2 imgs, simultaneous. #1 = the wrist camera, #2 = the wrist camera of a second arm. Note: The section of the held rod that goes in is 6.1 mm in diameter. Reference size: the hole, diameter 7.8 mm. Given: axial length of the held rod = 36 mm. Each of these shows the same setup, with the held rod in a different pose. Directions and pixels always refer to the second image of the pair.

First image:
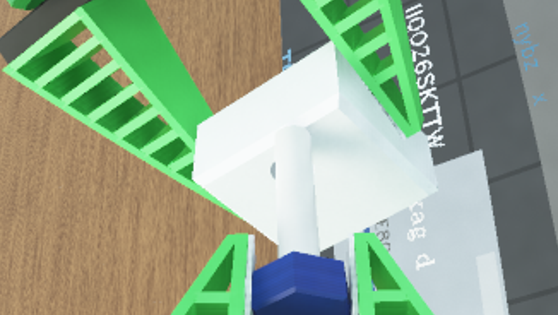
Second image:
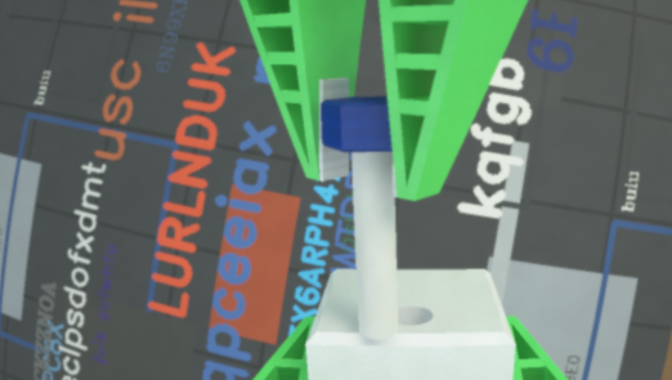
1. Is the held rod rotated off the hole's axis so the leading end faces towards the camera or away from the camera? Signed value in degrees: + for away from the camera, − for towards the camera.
-1
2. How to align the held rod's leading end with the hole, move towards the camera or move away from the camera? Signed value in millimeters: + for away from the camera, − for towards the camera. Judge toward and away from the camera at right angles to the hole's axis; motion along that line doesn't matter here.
6
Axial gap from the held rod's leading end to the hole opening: 0 mm

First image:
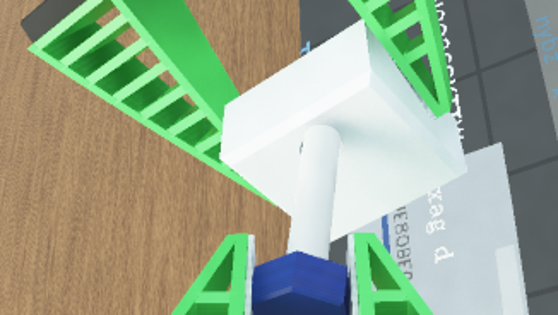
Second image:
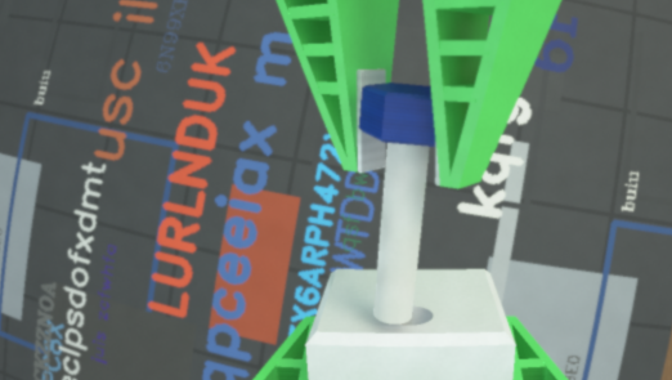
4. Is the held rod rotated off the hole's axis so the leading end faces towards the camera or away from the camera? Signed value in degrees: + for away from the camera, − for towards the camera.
4
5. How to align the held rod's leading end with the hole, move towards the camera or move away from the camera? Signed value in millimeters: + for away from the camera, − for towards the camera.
4
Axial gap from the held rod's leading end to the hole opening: 2 mm

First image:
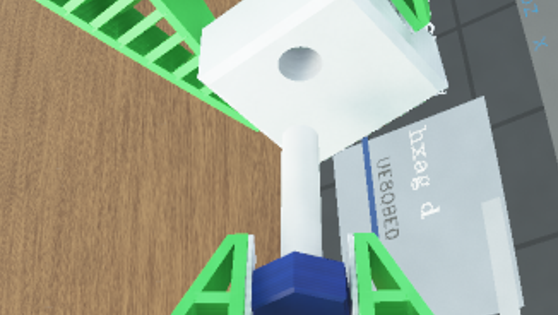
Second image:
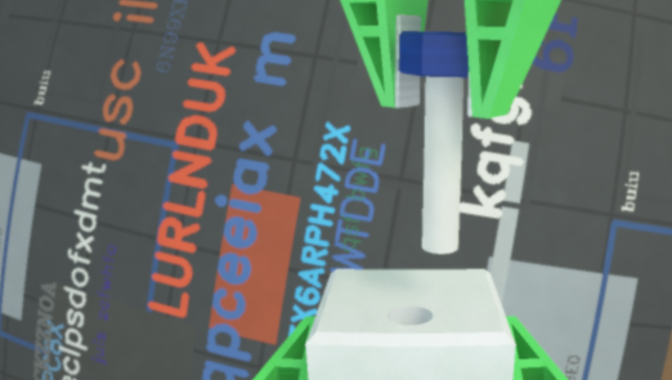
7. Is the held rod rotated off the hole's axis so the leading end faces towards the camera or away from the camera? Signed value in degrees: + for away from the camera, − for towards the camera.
2
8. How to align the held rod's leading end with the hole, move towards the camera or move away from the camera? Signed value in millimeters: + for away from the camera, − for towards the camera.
-6
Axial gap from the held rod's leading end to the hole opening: 10 mm

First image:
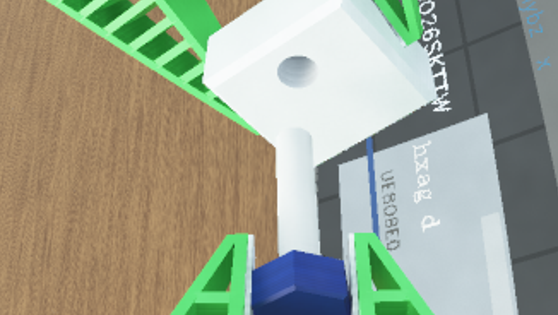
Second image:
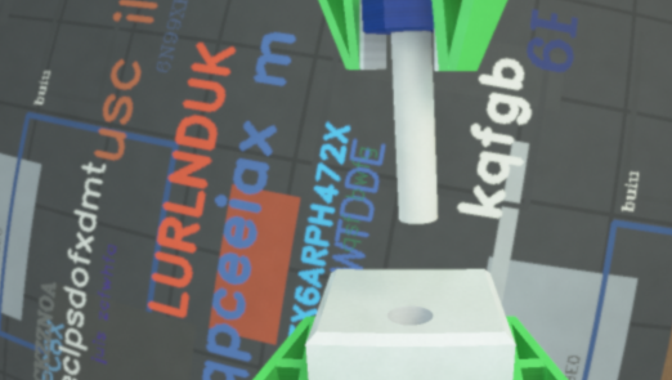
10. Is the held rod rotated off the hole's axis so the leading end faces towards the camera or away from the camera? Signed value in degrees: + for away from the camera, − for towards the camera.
0
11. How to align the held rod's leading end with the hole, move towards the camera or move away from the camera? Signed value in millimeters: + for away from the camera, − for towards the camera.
0
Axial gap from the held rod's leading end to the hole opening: 17 mm

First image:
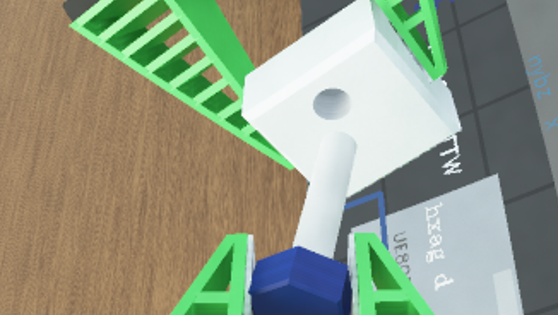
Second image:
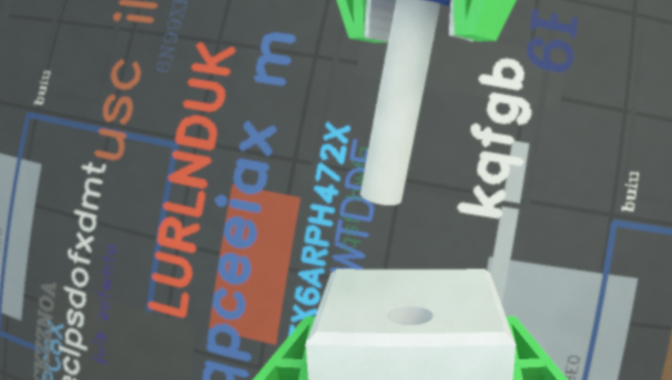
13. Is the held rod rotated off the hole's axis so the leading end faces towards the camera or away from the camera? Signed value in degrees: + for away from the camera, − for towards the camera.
5
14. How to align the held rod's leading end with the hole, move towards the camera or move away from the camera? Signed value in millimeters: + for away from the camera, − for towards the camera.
5
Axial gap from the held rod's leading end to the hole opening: 22 mm
